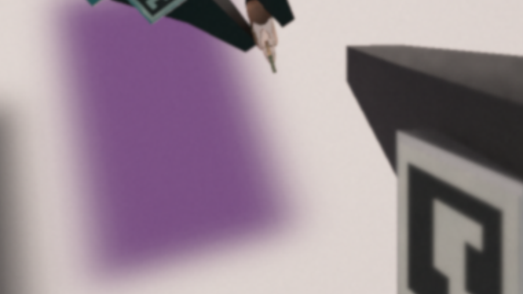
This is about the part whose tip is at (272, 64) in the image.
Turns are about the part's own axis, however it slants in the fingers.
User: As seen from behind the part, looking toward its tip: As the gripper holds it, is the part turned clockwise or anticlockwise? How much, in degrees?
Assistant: anticlockwise, 21 degrees
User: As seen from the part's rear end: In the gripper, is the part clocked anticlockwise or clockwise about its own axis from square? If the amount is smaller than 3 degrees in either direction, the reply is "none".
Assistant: anticlockwise
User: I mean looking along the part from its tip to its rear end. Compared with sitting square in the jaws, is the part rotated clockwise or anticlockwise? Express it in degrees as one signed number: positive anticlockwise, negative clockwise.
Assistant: -21
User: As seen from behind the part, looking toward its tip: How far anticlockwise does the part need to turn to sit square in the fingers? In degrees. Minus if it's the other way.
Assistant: -21
